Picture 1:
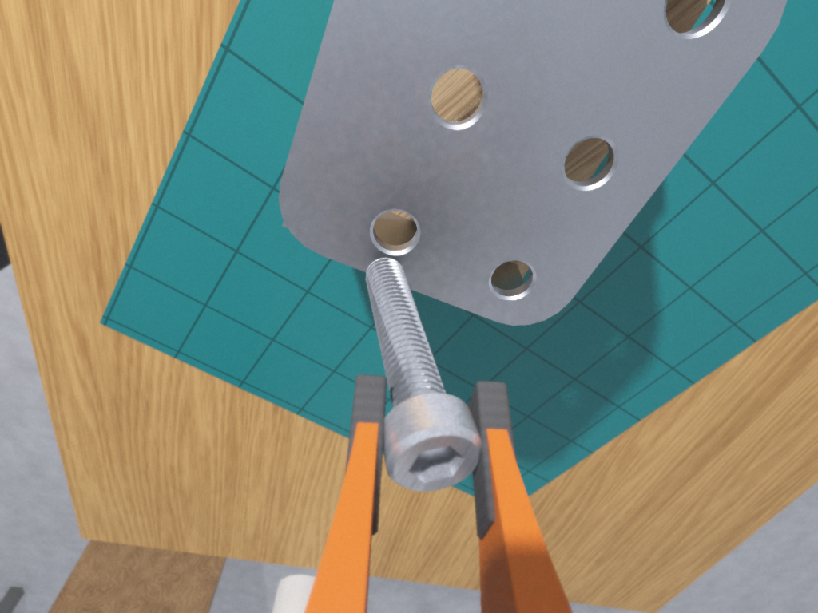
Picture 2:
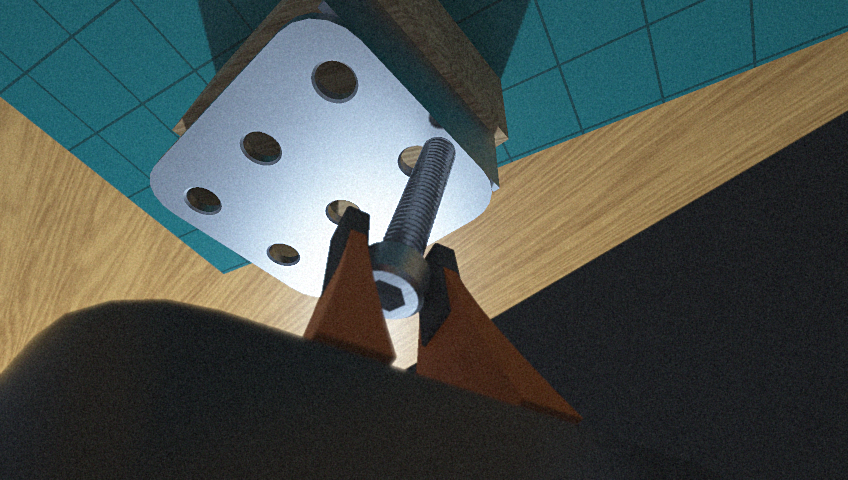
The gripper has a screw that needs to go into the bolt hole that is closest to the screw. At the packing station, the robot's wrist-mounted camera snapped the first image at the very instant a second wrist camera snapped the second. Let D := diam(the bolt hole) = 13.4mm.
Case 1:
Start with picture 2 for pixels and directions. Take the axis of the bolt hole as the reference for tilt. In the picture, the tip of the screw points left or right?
right
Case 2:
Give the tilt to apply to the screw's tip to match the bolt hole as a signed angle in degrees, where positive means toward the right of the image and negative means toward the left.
-9.5°
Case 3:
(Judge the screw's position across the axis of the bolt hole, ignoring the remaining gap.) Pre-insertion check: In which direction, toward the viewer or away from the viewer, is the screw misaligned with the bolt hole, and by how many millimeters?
Toward the viewer, 9.2 mm
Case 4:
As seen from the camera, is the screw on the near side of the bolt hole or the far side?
near
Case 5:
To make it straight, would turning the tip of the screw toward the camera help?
Yes
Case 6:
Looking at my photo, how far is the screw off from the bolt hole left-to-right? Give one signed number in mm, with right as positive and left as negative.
+7.3 mm
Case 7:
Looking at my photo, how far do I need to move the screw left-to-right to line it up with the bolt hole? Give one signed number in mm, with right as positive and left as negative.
-7.3 mm
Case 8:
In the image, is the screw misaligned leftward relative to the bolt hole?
No
